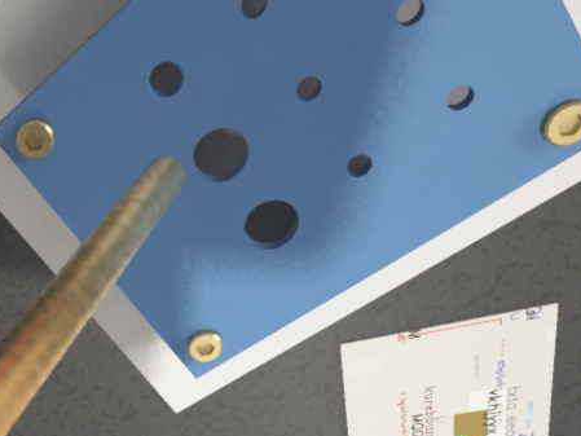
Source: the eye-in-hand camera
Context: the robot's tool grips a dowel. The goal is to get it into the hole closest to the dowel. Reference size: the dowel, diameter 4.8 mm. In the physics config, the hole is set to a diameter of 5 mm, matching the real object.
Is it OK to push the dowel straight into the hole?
No. Tilt the dowel's tail end 14° right, pivoting on its tip. Then guide it straight in.
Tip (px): (164, 177)
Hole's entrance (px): (165, 80)
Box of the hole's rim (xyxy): [148, 62, 182, 97]

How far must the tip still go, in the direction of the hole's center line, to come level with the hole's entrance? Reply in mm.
Can't tell exactly from nearly end-on: probably 37 to 53 mm. A look from the side would help.
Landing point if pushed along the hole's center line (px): (165, 80)
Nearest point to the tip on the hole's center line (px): (164, 177)
